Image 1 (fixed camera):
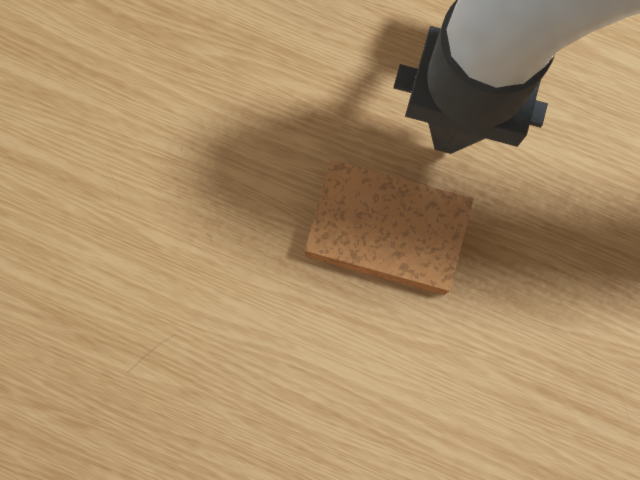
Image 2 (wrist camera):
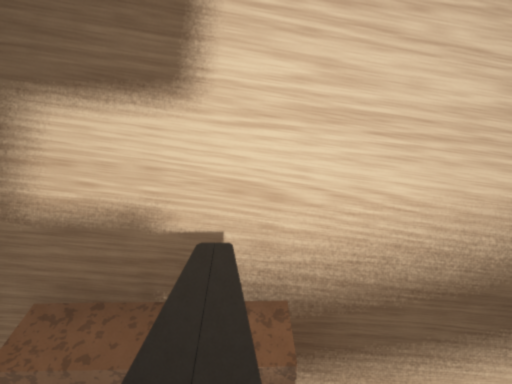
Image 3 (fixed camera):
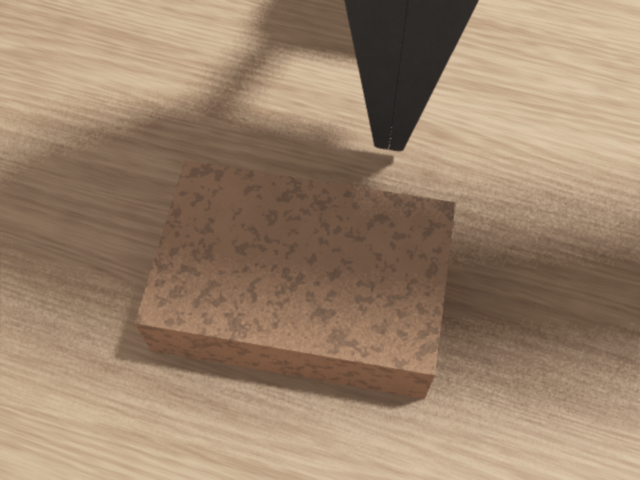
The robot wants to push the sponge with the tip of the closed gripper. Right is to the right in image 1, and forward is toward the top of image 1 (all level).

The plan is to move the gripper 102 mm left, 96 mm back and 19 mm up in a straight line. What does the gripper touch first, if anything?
The sponge
